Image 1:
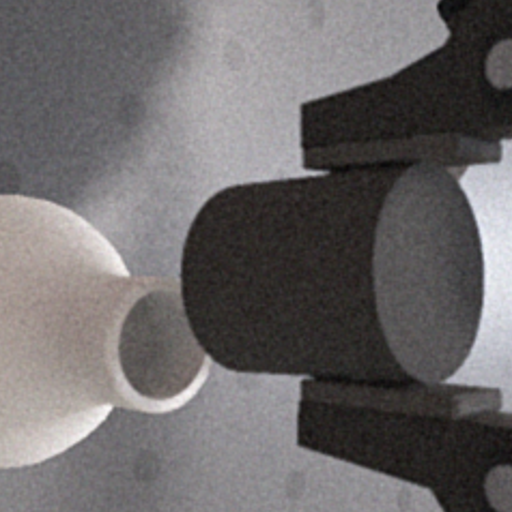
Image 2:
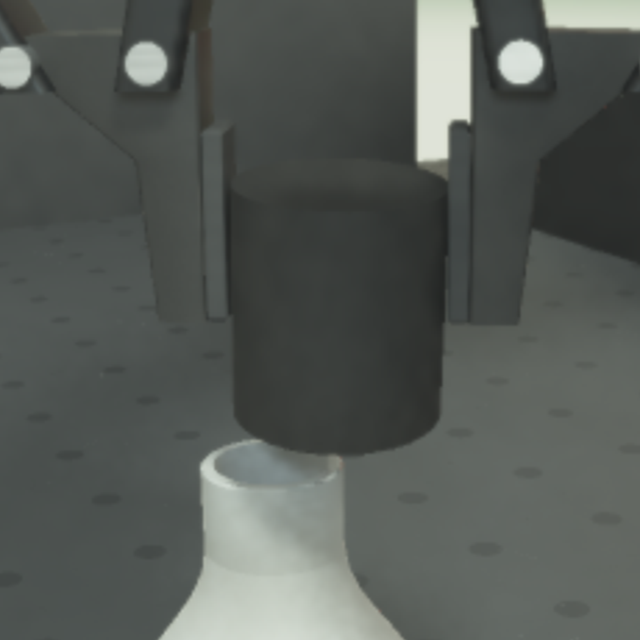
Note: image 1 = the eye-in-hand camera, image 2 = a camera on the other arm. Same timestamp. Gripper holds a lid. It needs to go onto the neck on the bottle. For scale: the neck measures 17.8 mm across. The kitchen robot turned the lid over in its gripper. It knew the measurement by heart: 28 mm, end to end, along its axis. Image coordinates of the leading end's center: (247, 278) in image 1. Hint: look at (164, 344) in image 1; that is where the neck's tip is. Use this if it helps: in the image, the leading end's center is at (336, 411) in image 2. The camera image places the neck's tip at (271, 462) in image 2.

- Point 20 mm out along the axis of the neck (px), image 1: (275, 354)
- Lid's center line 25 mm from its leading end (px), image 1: (414, 273)
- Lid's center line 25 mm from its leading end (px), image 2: (339, 205)
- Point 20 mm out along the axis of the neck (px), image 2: (267, 307)
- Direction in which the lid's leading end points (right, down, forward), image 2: [-0.03, 0.94, 0.34]
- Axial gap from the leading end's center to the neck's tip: 9.0 mm
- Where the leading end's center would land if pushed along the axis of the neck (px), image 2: (338, 482)
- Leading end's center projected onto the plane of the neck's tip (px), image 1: (201, 277)
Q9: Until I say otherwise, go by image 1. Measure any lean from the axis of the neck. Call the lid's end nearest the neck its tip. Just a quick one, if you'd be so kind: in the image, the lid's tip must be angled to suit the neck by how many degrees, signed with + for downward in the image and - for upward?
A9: -2°
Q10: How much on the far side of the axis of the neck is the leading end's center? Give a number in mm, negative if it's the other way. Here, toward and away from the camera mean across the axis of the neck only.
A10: 5.5
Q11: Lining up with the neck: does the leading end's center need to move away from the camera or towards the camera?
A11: Towards
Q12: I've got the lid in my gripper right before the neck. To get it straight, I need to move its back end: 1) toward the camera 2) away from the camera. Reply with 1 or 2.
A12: 1
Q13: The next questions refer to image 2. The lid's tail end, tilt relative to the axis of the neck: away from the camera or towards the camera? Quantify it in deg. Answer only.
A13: Towards, 4 degrees
